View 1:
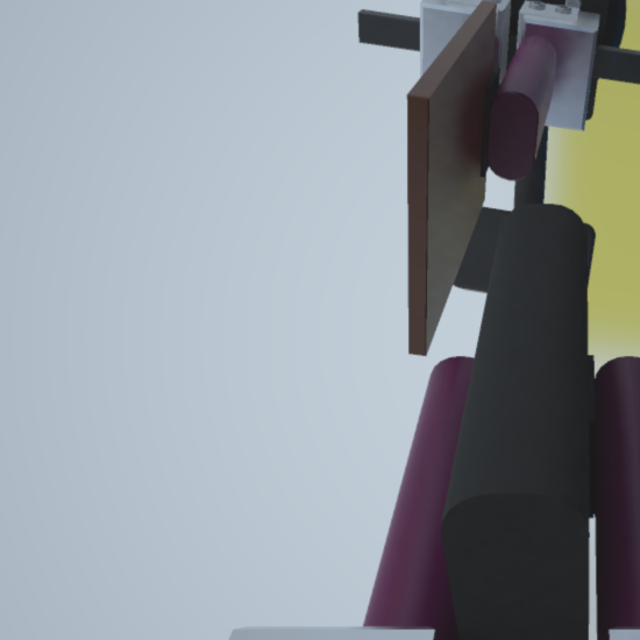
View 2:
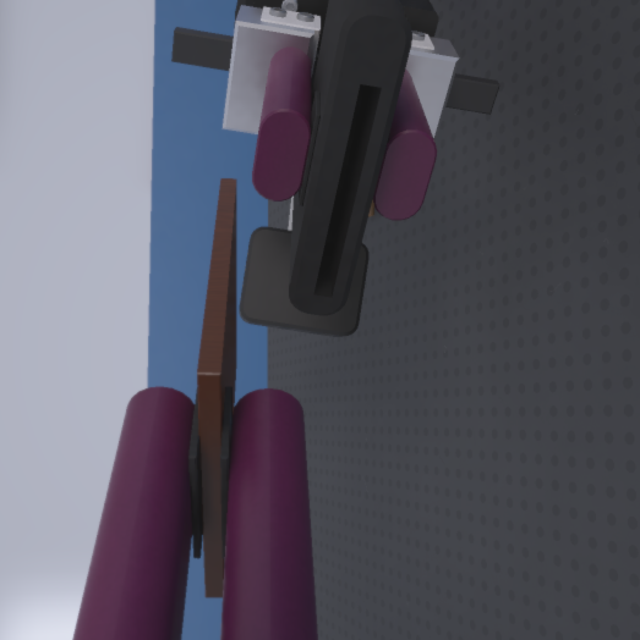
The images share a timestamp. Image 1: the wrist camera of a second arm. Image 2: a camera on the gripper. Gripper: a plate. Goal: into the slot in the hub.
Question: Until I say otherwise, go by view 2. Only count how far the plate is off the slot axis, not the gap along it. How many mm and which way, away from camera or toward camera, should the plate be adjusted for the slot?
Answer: 20.3 mm toward the camera.
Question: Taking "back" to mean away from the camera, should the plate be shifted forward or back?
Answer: forward
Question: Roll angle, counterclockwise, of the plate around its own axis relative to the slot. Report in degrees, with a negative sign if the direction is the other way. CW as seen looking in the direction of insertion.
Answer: 8
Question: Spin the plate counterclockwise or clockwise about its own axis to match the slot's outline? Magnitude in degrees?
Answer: Clockwise, 8°
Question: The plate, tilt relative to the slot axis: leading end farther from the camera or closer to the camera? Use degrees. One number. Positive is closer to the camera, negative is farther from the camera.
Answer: -1
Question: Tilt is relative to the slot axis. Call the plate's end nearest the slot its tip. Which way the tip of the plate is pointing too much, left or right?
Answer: It points too much to the left.
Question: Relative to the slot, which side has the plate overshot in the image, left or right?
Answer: Left
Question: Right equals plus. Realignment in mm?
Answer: 25.4 mm
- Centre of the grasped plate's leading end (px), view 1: (417, 240)
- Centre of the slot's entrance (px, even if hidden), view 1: (553, 356)
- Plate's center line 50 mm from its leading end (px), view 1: (468, 138)
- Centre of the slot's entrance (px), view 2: (344, 199)
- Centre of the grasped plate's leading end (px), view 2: (229, 278)
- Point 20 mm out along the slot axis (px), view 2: (348, 240)
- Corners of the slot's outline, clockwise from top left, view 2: (360, 84), (381, 87), (331, 297), (313, 294)
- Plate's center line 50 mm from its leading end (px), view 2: (218, 411)
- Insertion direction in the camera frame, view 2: [0.06, -0.58, 0.82]
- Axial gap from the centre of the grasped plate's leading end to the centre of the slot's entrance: 2.7 mm
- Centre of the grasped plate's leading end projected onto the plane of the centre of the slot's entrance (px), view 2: (230, 272)
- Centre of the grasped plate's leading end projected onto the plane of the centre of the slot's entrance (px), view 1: (414, 248)
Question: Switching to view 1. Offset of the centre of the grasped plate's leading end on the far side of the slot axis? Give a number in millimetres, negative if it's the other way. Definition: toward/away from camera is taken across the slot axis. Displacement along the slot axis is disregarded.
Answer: -17.1
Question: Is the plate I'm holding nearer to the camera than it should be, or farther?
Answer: It's nearer than it should be.
